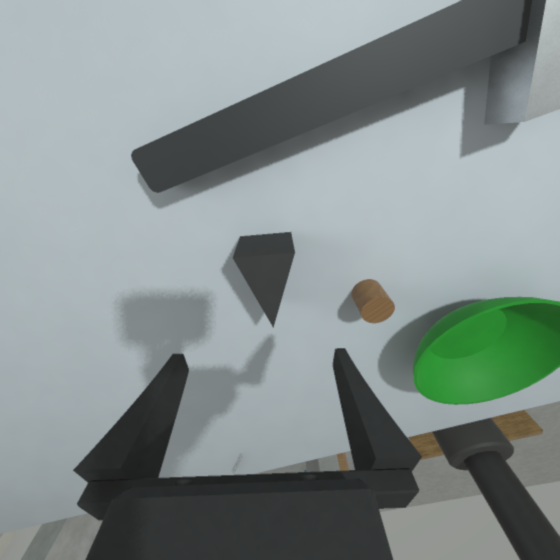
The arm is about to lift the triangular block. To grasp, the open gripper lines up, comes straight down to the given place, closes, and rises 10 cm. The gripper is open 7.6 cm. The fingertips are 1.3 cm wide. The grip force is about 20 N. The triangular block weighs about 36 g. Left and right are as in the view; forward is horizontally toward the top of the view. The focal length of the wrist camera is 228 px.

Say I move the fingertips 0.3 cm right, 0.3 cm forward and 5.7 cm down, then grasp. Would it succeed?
Yes.
